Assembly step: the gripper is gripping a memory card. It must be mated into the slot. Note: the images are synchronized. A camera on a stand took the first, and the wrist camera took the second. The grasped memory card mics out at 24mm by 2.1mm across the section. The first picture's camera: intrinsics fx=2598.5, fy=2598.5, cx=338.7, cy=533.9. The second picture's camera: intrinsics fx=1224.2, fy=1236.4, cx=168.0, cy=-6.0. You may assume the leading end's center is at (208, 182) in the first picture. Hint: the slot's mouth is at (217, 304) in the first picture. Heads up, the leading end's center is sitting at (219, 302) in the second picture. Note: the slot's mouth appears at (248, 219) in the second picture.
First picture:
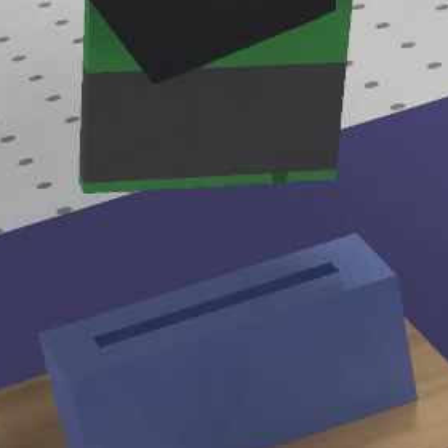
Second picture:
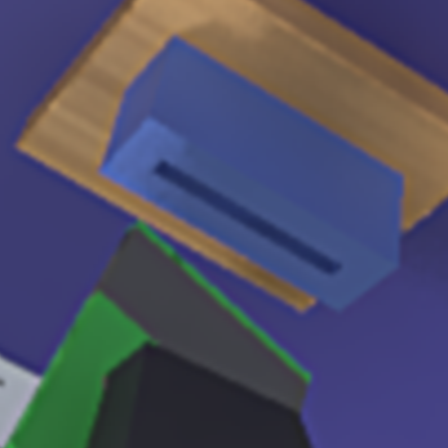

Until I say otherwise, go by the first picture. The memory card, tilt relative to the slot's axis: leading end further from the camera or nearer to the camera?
further
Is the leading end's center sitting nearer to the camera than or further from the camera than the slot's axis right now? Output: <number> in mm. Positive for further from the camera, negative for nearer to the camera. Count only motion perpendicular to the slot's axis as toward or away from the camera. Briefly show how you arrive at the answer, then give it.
The first picture: leading end at (208, 182), slot at (217, 304)
The second picture: leading end at (219, 302), slot at (248, 219)
Let g be the gap along the axis, d the offset away from the first picture's camera, and s the offset to the right in the first picture
s ≈ 1.5 mm
In the first picture it looks 11.2 mm out along the axis: 0.9 g + 0.45 d = 11.2
In the second picture it looks -1.4 mm across the axis (right is positive): -0.65 d - 0.76 s = -1.4
Solving: g = 12.2 mm, d = 0.4 mm
=> 0.4
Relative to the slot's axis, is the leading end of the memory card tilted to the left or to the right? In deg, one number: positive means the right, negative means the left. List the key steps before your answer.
Leading end at (208, 182)
10 mm back along its center line: (214, 83)
If it were straight, that would be at (187, 82)
The difference has a component of 26.2 px to the right
At about 11.04 px/mm, that's 26.2 / 11.04 = 2.4 mm
Its tail end leans asin(2.4 / 10) = 14° that way, so its leading end points to the left
=> -14
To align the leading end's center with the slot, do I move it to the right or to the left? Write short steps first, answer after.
Leading end at (208, 182), slot at (217, 304)
Gap along the axis ≈ 12.3 mm
Pushed straight in, it lands at (232, 299)
Its miss has a component of 16.1 px to the right
Scale that way ≈ 10.52 px/mm
Offset = 16.1 / 10.52 = 1.5 mm
=> left
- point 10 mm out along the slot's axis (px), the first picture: (197, 209)
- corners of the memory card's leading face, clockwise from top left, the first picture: (78, 184), (329, 170), (335, 180), (83, 194)
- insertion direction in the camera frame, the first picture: [0.16, 0.83, 0.53]
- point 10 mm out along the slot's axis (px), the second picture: (235, 291)
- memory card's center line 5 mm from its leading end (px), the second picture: (206, 333)
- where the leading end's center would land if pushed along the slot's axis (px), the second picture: (237, 212)
